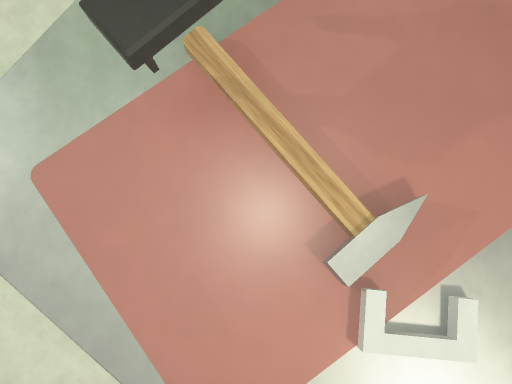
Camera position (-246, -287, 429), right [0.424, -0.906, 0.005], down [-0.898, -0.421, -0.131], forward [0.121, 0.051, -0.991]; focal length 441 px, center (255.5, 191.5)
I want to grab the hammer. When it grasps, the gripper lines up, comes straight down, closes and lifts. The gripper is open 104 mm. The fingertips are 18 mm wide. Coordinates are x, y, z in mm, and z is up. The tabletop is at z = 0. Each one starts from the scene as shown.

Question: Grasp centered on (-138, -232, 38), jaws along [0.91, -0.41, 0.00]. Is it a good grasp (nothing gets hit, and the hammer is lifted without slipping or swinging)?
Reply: No.

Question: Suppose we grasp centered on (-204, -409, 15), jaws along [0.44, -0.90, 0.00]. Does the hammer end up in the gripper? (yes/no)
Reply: no
